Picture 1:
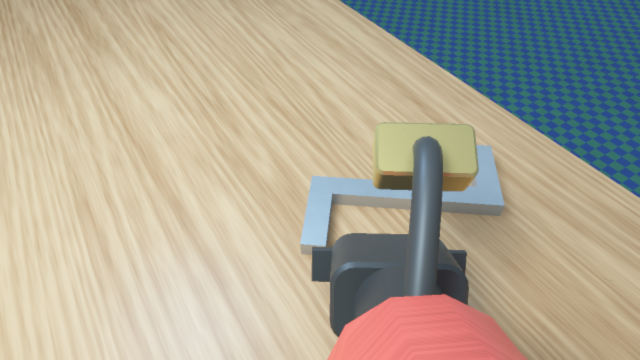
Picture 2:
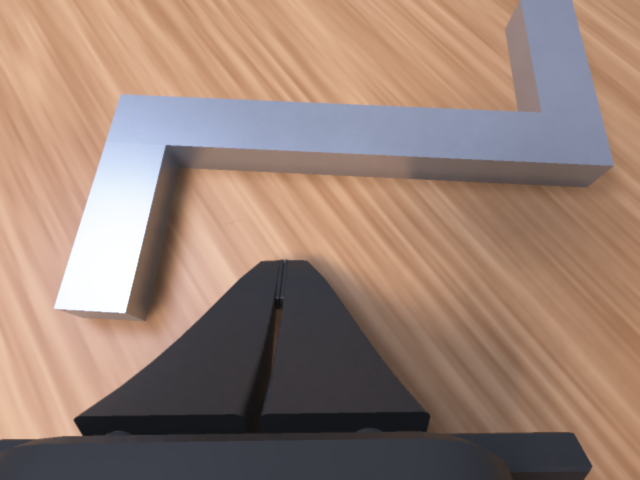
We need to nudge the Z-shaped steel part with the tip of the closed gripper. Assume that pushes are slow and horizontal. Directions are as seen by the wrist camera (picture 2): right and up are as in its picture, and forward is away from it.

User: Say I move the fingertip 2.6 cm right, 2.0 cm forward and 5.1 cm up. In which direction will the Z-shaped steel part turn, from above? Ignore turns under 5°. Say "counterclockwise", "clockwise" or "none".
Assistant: none
